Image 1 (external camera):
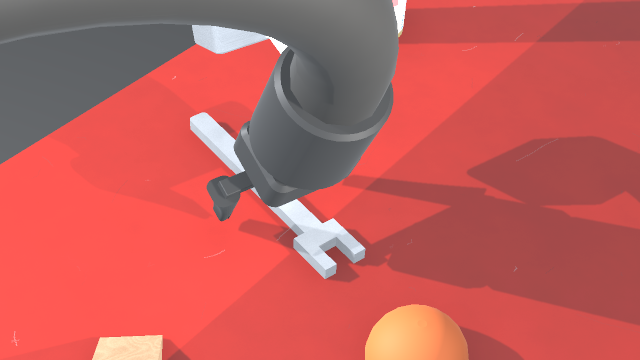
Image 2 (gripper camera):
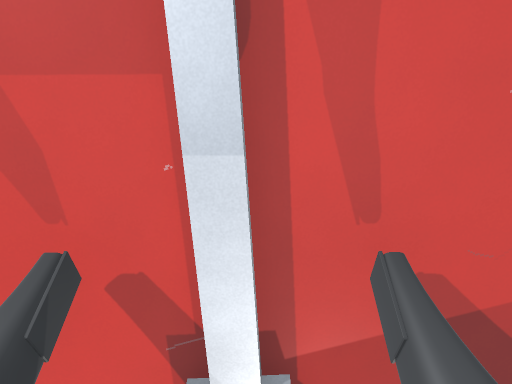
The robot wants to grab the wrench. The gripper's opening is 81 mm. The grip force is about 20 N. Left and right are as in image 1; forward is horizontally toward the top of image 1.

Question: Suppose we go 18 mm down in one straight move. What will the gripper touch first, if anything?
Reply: The table
